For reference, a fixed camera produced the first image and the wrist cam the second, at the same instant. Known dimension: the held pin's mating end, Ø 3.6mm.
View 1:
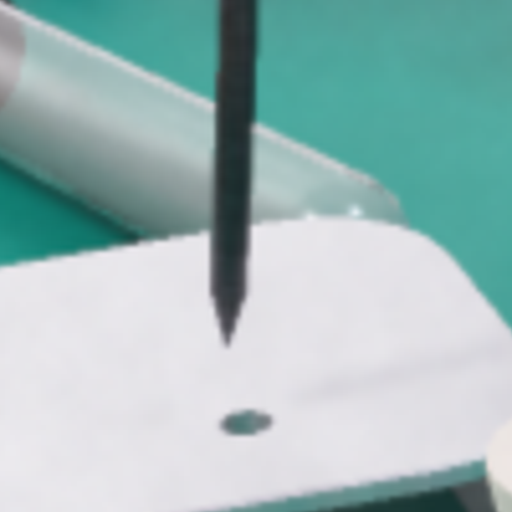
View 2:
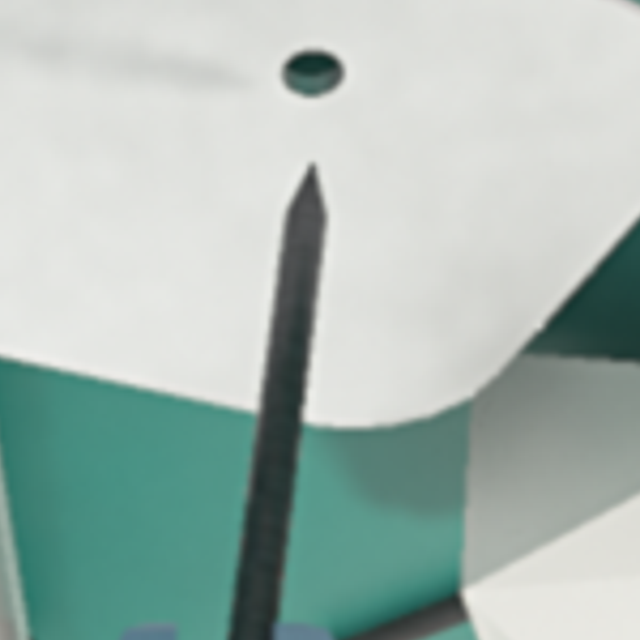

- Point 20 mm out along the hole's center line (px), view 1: (231,223)
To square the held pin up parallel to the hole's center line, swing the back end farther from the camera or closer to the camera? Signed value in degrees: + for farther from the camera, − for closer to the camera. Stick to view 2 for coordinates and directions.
0.8
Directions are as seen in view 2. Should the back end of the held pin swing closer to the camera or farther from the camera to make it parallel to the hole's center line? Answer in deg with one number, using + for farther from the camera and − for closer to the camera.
0.8
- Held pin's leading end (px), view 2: (312,164)
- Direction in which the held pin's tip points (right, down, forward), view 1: [-0.02, 0.87, 0.49]
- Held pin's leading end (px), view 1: (226,346)
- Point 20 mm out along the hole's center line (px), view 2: (317,276)
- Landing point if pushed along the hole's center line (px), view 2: (311,94)
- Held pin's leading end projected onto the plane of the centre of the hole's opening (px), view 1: (232,415)
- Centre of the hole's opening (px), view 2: (312,73)
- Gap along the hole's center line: 7.1 mm
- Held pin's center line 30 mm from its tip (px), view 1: (238,26)
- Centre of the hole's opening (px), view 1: (246,423)
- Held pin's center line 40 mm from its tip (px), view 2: (256,602)
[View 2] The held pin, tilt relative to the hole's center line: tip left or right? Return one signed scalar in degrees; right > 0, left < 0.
6.8
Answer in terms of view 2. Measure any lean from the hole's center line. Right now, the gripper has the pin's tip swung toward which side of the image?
Right
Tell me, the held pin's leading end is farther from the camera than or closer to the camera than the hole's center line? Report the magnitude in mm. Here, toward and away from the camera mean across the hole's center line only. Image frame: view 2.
Farther, 2.3 mm
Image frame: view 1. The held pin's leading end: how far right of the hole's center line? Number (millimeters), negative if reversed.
-1.3
